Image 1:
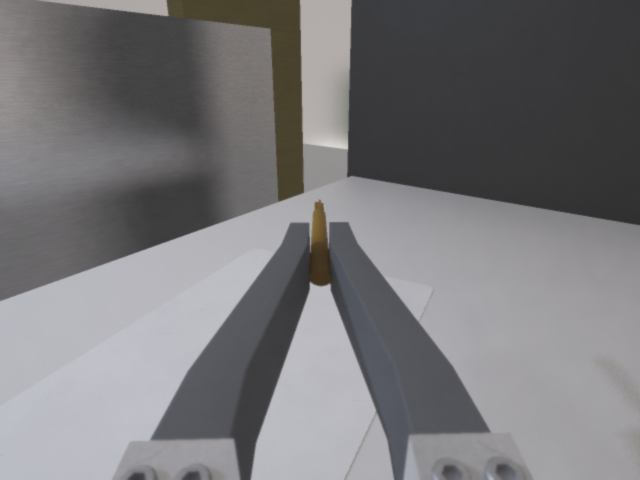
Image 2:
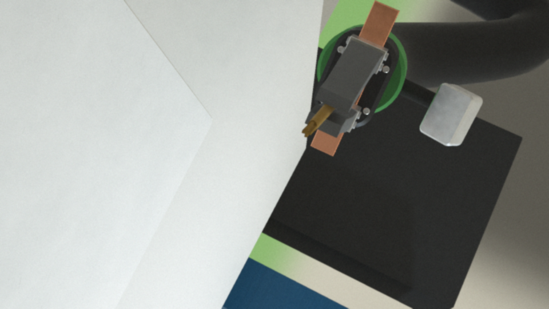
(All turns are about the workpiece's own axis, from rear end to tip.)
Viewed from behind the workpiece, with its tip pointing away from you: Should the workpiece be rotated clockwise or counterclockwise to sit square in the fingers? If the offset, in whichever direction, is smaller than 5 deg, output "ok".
counterclockwise
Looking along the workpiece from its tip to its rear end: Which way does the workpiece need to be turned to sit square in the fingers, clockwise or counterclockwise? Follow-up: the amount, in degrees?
clockwise, 13 deg
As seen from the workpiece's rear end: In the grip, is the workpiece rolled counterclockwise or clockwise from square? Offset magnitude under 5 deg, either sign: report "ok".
clockwise
